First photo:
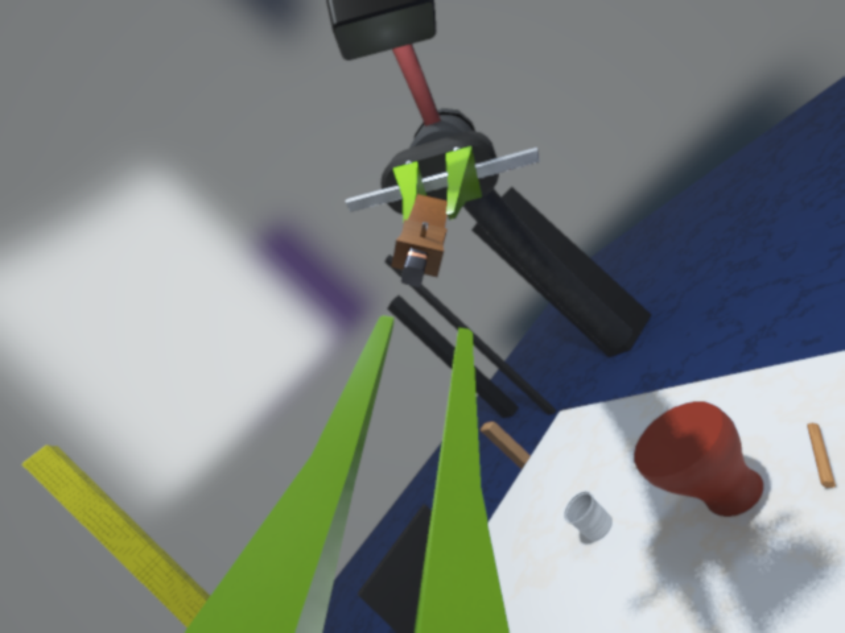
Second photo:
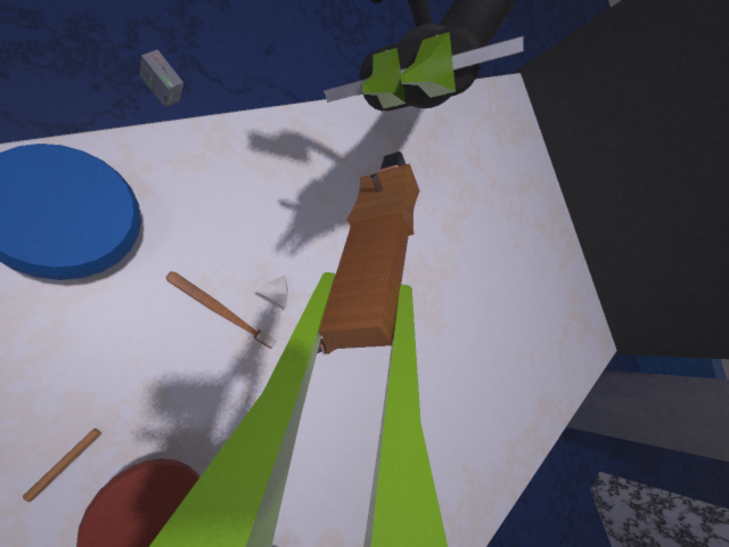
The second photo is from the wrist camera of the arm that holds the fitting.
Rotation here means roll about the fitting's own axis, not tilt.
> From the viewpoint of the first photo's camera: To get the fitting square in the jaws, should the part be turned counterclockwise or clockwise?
Counterclockwise

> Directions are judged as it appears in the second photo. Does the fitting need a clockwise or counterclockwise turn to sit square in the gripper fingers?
Clockwise

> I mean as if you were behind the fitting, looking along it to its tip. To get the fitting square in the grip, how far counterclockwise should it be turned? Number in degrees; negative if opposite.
-27

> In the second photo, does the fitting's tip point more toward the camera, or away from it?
Away
